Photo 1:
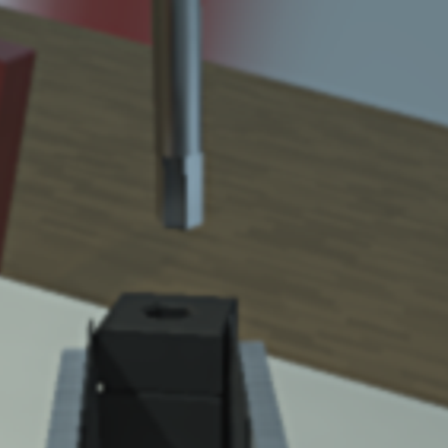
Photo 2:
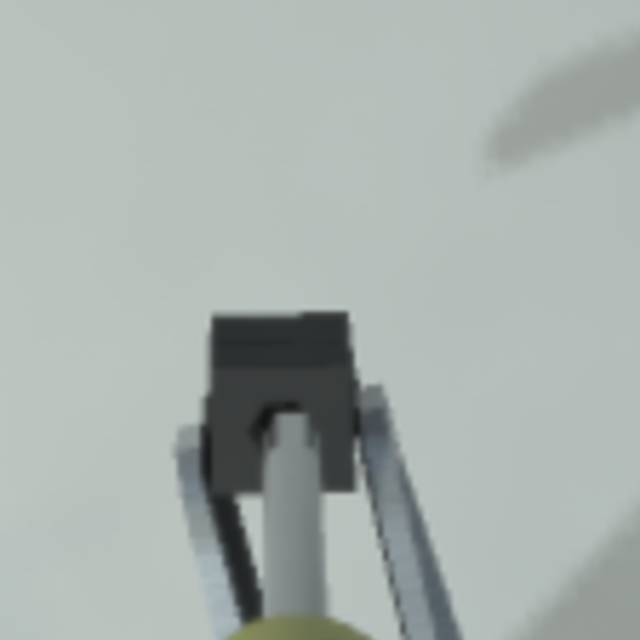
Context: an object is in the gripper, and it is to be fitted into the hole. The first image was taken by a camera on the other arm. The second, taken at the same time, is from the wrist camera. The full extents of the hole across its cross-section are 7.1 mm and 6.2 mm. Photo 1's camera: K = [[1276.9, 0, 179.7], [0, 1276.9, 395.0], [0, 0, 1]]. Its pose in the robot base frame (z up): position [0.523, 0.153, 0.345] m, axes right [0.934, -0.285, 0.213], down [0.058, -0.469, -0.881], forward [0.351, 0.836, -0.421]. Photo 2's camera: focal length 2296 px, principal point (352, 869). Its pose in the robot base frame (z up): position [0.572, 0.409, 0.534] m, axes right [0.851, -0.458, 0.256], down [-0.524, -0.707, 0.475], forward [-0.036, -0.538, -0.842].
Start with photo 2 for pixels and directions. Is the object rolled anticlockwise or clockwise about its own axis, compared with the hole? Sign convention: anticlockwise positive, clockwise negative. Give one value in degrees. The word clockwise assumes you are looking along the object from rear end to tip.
0.0
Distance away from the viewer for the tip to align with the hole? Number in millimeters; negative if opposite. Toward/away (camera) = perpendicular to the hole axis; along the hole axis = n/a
+2.9
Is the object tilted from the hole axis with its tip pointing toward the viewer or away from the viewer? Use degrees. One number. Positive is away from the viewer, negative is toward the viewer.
-3.3
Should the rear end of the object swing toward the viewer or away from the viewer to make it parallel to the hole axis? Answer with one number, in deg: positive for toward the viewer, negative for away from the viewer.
+3.3
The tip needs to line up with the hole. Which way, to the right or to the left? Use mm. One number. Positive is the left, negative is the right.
+0.9
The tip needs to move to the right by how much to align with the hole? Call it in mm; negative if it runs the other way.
-0.9
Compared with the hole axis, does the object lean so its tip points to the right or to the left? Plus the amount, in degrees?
0.0°
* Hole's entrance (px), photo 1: (169, 310)
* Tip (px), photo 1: (179, 224)
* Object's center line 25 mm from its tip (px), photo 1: (176, 34)
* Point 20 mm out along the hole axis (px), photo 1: (168, 164)
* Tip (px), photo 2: (290, 436)
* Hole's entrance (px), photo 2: (282, 430)
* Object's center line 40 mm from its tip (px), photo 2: (294, 584)
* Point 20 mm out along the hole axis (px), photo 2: (283, 485)
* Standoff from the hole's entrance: 11.4 mm
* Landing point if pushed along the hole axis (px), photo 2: (290, 406)
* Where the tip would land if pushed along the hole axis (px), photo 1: (179, 304)
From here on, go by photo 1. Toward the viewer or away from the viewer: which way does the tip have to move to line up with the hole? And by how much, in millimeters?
Toward, 2.6 mm
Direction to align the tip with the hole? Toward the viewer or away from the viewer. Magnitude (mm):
Toward, 2.6 mm
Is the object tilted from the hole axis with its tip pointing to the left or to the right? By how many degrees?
Right, 0.6°
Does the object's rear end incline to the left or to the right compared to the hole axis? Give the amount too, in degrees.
Left, 0.6°
